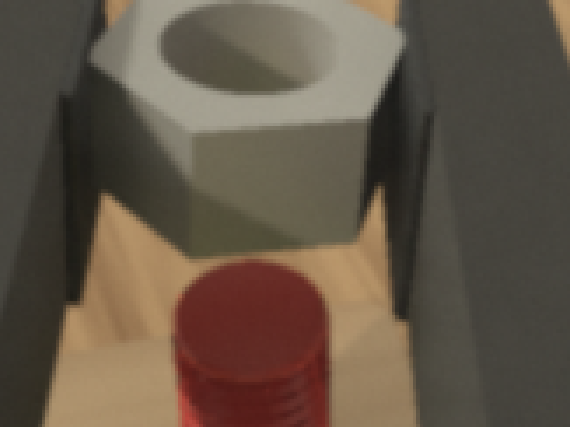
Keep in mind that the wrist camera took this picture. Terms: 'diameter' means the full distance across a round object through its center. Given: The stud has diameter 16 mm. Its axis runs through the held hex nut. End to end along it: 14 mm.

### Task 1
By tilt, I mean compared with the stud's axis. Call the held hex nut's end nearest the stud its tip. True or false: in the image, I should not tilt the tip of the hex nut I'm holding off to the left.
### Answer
True
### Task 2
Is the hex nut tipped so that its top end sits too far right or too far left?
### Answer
right
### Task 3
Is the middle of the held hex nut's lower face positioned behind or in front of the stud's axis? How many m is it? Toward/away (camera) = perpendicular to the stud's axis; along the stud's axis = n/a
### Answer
0.0058 m behind
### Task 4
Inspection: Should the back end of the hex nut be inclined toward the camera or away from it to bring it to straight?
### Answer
The back end should be inclined 6° toward the camera.
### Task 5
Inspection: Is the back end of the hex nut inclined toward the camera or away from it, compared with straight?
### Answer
The back end is inclined 6° away from the camera.
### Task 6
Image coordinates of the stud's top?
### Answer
(250, 313)
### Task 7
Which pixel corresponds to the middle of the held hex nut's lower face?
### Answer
(244, 168)
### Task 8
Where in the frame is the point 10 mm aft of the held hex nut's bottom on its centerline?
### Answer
(248, 79)
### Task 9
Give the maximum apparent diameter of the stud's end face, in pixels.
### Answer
148
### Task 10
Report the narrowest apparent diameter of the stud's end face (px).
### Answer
112
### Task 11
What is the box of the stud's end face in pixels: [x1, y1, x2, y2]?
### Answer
[176, 259, 323, 371]
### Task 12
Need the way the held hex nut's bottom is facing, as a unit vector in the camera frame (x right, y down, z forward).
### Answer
[-0.04, 0.84, 0.53]
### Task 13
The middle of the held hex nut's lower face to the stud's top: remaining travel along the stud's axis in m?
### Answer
0.0139 m
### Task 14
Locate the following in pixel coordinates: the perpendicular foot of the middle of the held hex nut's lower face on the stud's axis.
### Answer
(245, 211)
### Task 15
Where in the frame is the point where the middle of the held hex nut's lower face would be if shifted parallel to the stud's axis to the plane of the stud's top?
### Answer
(249, 269)
